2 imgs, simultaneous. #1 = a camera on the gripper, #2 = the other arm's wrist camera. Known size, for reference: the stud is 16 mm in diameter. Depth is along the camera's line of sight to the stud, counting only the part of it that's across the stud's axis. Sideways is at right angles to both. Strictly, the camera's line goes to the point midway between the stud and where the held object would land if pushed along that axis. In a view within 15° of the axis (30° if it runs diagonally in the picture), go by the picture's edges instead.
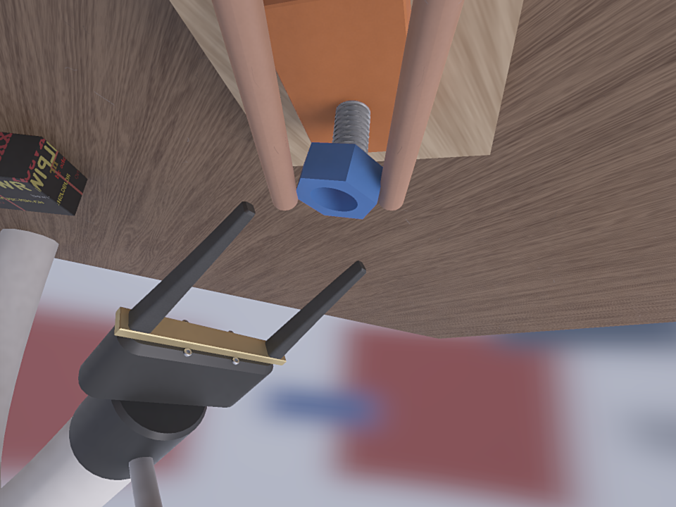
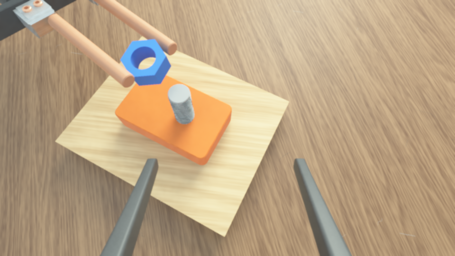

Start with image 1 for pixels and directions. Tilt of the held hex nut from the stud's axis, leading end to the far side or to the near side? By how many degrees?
Near side, 1 deg

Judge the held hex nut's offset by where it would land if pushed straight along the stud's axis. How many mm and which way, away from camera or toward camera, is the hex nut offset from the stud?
25.0 mm toward the camera.

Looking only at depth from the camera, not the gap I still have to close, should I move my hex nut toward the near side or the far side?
Toward the far side.

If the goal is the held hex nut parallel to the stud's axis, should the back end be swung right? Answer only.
Yes

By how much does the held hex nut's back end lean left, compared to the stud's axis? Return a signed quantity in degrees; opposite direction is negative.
8
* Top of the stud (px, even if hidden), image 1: (346, 185)
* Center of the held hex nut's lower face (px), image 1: (343, 165)
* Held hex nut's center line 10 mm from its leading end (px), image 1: (336, 190)
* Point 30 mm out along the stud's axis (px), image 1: (340, 253)
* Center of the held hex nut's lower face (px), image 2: (150, 68)
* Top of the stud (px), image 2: (178, 93)
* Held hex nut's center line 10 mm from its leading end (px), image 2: (145, 60)
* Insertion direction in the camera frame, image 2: [-0.03, 0.38, 0.92]
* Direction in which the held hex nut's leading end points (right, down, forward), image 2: [0.05, 0.27, 0.96]
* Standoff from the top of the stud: 6.7 mm
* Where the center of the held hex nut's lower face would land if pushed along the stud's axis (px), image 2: (152, 73)
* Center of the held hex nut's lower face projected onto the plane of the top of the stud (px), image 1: (344, 149)

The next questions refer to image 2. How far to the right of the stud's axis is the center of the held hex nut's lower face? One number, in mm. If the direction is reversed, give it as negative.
-12.7
